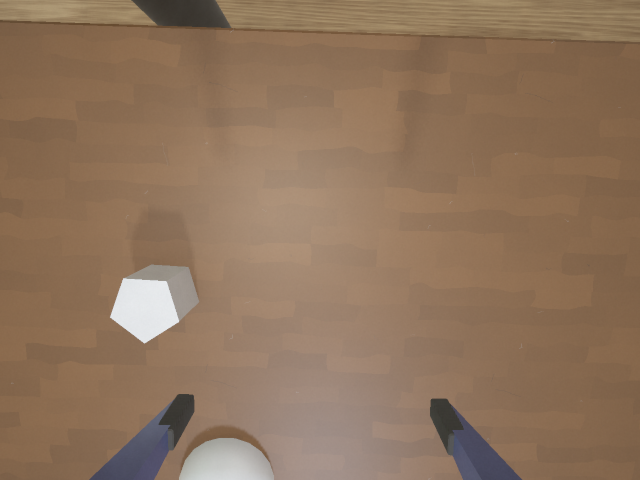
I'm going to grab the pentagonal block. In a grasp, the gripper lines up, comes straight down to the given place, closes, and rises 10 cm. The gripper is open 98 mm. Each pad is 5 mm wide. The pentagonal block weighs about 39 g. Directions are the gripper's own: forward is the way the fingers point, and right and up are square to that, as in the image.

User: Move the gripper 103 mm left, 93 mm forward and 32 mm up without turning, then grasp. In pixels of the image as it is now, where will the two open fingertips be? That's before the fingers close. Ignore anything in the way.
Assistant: (74, 274) and (230, 277)

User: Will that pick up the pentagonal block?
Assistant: Yes.

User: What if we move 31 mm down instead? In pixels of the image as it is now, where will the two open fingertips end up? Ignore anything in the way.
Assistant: (196, 470) and (426, 474)

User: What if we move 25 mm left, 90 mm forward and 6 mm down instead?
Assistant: (197, 336) and (352, 339)

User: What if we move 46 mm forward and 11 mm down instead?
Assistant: (221, 377) and (406, 380)

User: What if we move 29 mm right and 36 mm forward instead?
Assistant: (274, 365) and (468, 369)

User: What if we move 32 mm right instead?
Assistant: (271, 404) and (506, 408)

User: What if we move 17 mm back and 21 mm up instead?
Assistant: (179, 373) and (444, 377)

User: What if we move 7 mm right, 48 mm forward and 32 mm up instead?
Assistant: (235, 297) and (423, 300)

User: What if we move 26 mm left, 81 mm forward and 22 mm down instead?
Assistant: (192, 365) and (351, 368)
